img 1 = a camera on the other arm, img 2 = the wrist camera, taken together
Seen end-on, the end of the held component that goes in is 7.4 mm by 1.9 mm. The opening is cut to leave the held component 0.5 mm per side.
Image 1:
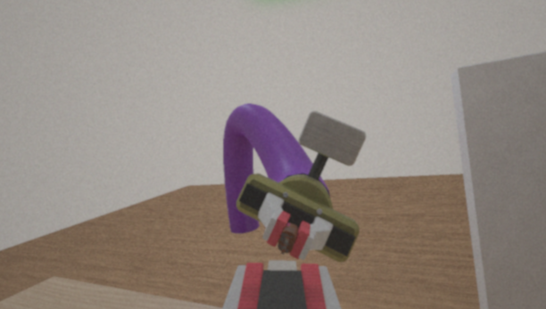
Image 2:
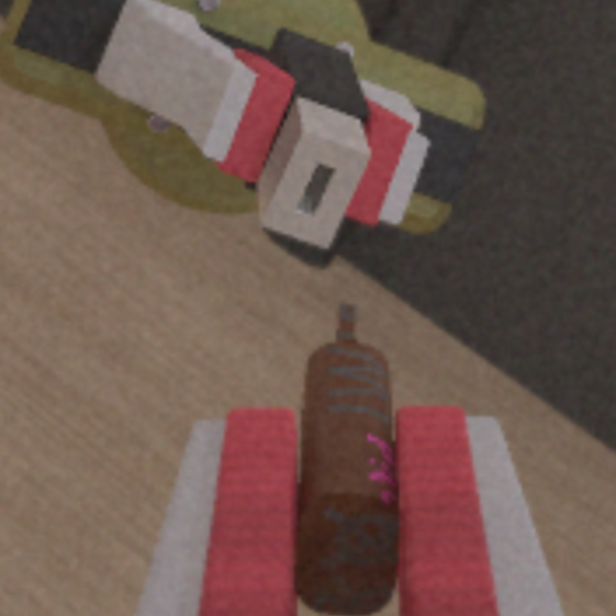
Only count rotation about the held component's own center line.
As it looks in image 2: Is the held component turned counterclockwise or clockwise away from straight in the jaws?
clockwise
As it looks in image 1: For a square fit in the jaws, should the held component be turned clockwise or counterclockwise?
clockwise
